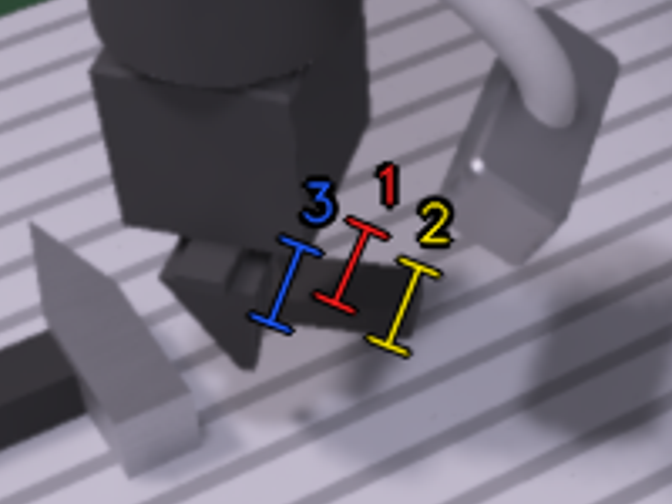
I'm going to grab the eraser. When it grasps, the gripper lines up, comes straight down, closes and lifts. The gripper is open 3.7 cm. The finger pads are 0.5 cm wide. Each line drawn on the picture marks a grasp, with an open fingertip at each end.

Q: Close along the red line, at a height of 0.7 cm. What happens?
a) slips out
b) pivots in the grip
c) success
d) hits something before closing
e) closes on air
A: d
